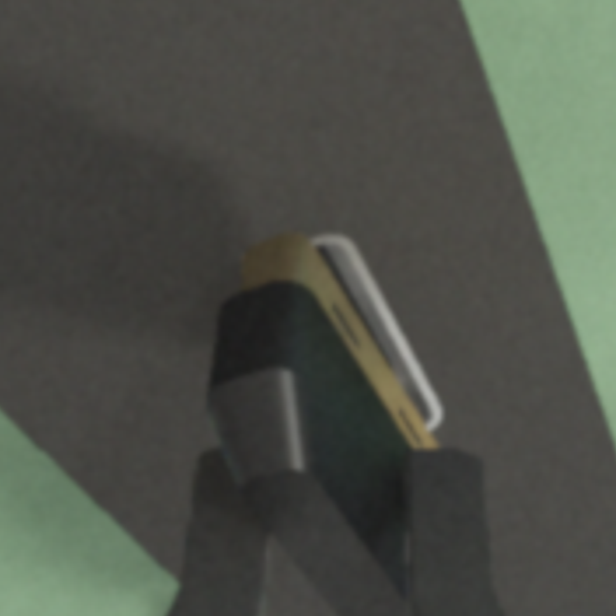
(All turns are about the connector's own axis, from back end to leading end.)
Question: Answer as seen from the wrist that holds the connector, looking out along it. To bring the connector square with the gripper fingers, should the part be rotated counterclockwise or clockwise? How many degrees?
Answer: 27° clockwise
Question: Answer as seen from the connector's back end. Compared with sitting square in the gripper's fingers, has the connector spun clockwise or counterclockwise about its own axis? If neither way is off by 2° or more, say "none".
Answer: Counterclockwise
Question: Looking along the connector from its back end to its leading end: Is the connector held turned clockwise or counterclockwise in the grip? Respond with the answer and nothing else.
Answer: Counterclockwise
